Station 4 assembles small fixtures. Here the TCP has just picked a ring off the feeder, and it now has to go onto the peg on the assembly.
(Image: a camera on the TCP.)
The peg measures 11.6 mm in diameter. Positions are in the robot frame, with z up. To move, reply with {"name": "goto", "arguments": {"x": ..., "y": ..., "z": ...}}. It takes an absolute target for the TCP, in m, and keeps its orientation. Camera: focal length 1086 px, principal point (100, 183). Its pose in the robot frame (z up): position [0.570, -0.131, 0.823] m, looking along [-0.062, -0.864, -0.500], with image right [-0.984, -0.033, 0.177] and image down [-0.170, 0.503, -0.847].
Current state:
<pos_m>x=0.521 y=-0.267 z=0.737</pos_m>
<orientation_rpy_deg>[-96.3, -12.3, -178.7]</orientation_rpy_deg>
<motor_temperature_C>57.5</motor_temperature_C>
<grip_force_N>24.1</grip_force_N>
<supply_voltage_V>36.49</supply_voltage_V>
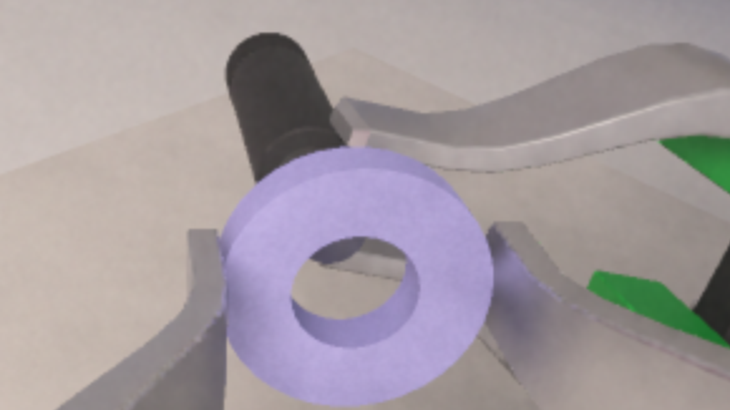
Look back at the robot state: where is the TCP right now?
x=0.521 y=-0.267 z=0.737
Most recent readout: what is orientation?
[-96.3, -12.3, -178.7]
